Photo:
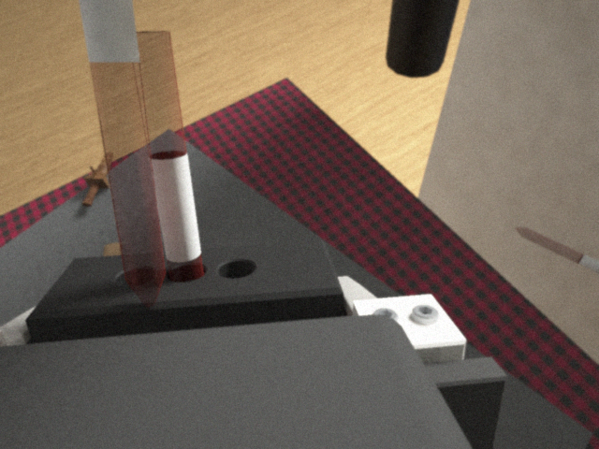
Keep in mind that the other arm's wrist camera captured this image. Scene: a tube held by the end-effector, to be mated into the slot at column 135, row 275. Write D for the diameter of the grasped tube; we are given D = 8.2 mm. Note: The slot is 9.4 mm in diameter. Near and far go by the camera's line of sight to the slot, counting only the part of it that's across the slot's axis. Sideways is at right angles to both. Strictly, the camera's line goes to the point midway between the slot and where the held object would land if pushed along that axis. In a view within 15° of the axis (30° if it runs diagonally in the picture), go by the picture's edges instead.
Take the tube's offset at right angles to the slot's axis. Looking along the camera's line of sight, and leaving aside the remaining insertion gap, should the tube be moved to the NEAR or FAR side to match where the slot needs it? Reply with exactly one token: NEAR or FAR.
FAR
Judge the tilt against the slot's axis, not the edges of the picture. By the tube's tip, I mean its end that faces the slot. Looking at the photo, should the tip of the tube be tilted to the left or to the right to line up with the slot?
To the right.
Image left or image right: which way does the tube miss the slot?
Image right
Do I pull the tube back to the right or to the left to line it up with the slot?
left
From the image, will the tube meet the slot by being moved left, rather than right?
Yes
